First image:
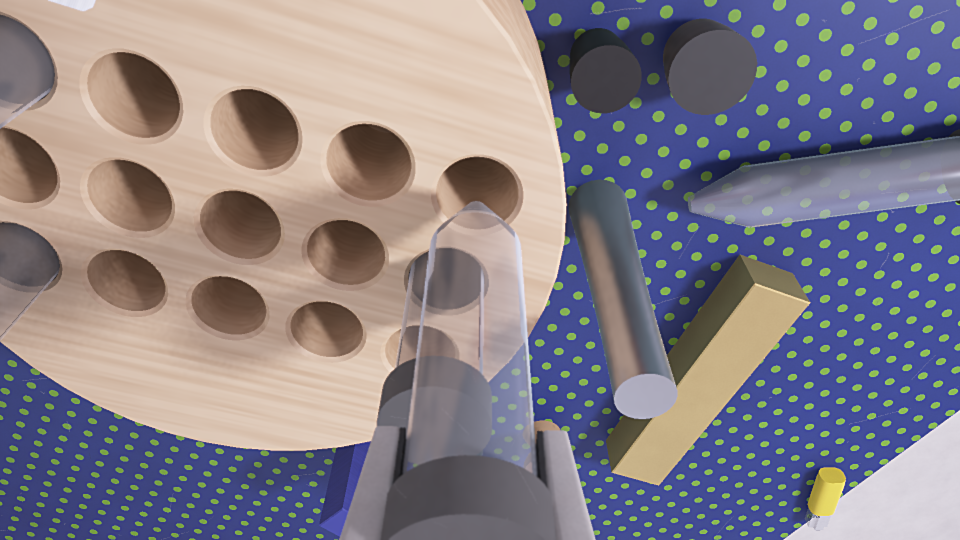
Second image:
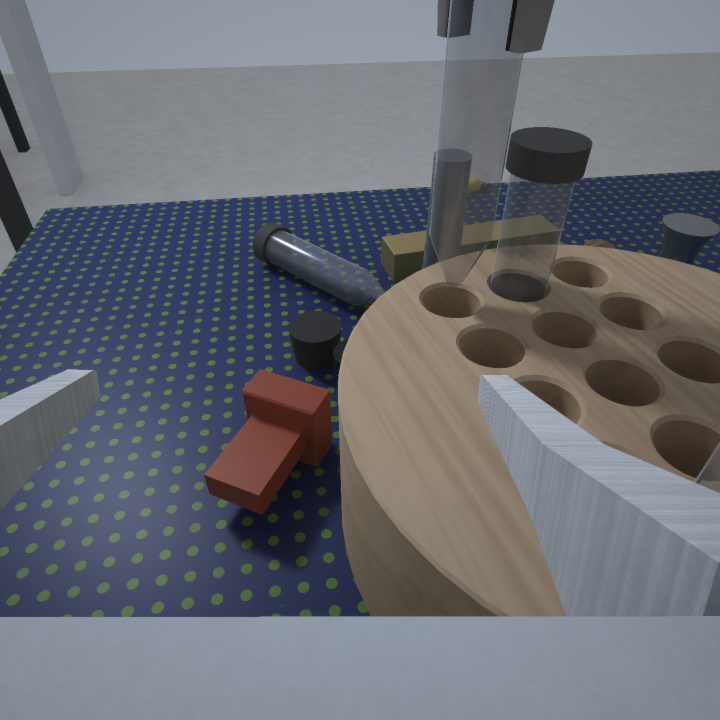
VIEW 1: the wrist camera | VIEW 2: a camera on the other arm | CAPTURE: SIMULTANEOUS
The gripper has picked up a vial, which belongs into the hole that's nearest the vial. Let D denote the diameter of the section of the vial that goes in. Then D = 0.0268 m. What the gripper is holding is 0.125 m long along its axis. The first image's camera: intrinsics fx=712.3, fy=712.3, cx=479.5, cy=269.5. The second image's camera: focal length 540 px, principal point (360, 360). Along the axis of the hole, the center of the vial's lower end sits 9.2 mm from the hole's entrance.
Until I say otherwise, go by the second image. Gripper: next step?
It's lined up and straight, so push it straight in.
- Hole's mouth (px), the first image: (477, 196)
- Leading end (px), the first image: (476, 210)
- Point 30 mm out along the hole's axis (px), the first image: (475, 246)
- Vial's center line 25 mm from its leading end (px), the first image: (475, 253)
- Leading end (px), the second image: (454, 282)
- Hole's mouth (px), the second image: (451, 299)
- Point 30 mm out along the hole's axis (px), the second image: (459, 241)
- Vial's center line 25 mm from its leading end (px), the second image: (460, 232)
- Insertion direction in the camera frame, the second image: [0.00, 0.77, 0.64]
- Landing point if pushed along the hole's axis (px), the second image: (451, 299)
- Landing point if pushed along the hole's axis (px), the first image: (476, 196)

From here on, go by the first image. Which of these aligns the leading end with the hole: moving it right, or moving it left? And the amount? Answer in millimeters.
0.2 mm right
